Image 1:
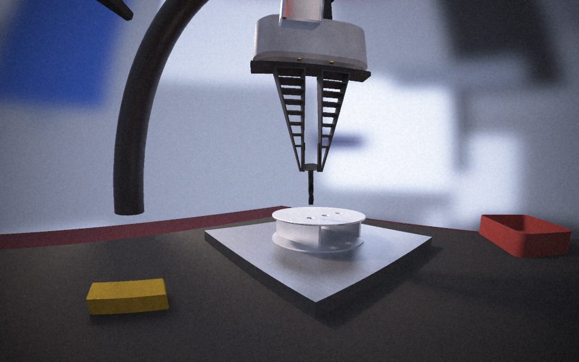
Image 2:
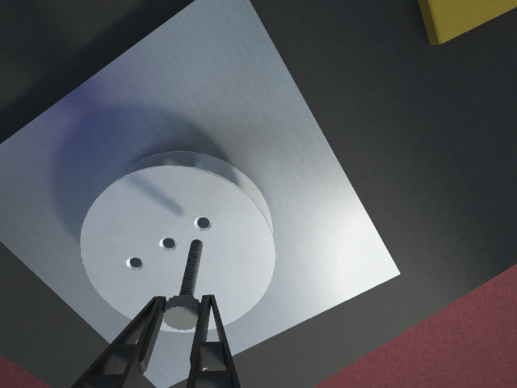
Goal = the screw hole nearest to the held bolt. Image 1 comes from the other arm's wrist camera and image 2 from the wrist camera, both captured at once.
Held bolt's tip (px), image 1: [311, 204]
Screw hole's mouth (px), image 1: [310, 217]
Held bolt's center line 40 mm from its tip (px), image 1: [310, 166]
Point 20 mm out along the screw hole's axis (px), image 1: [310, 198]
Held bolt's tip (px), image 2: [197, 243]
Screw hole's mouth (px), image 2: [203, 223]
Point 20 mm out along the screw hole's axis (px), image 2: [197, 243]
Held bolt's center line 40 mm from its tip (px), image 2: [182, 313]
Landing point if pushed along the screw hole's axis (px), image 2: [200, 230]
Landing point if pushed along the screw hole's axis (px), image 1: [310, 217]
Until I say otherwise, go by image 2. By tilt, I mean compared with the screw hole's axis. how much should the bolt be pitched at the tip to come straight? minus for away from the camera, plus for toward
-11°
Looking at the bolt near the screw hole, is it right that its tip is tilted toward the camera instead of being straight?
Yes
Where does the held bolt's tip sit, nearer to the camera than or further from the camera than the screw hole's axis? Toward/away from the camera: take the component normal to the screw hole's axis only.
Further
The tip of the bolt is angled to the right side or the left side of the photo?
It is angled to the left side.
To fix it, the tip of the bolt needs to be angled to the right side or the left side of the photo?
It needs to be angled to the right side.
